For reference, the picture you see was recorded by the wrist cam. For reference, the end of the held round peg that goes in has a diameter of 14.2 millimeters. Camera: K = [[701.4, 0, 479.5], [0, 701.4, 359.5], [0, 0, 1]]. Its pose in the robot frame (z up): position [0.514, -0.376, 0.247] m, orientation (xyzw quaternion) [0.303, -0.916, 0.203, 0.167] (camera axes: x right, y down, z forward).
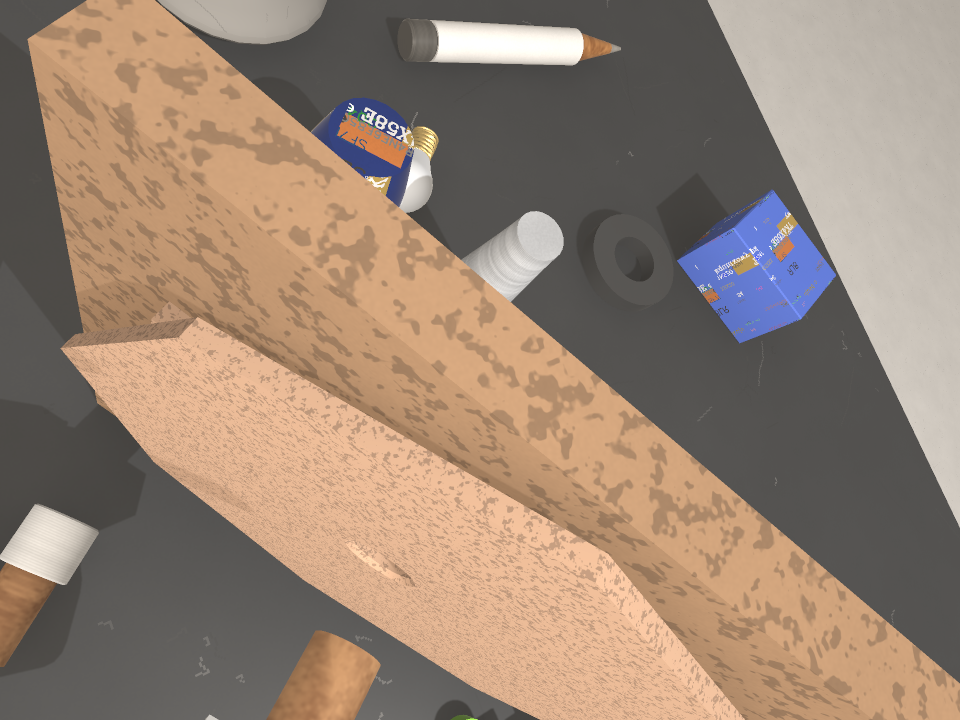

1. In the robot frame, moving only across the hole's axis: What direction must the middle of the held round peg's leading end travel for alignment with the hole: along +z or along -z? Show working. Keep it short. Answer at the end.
Move right ≈ -3.6 mm, along [-0.97, 0.00, 0.26]
Move farther from the camera ≈ 4.0 mm, along [-0.26, 0.00, -0.97]
z: -3.6 × 0.26 + 4.0 × -0.97 = -4.8 mm
=> -z
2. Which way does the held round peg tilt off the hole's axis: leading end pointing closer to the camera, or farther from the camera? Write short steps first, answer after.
If it were straight, the held round peg would be seen about 86° from end-on
It's seen about 80° from end-on
Its tail end leans 86 - 80 = 6° closer to the camera, so its leading end points farther from the camera
=> Farther
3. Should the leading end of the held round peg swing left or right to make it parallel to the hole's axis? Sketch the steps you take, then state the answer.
Leading end at (347, 648)
10 mm back along its center line: (320, 701)
If it were straight, that would be at (316, 699)
The difference has a component of 4.5 px right
At about 5.45 px/mm, that's 4.5 / 5.45 = 0.8 mm
Its tail end leans asin(0.8 / 10) = 5° that way, so its leading end points left
=> Right
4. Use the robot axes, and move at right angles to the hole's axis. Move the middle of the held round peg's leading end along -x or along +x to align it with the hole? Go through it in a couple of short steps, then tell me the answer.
Move right ≈ -3.6 mm, along [-0.97, 0.00, 0.26]
Move farther from the camera ≈ 4.0 mm, along [-0.26, 0.00, -0.97]
x: -3.6 × -0.97 + 4.0 × -0.26 = 2.5 mm
=> +x
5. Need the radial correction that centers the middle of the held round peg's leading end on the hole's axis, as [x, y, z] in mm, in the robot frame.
[2.5, 0.0, -4.8]
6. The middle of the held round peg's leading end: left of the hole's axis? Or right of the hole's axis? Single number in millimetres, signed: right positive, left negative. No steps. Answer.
3.6
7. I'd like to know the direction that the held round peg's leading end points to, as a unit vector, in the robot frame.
[0.05, -0.99, -0.12]
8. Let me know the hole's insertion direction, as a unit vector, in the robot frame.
[0.00, -1.00, 0.00]
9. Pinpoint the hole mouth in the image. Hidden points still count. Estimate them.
(379, 563)
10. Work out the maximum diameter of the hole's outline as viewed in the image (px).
71
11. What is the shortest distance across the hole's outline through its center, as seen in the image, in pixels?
13
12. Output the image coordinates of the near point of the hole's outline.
(383, 557)
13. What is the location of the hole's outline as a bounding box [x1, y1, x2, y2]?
[350, 543, 409, 583]
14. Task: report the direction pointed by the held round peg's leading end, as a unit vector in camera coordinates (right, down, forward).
[0.39, -0.73, 0.56]
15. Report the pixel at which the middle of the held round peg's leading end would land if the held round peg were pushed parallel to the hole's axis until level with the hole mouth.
(396, 569)
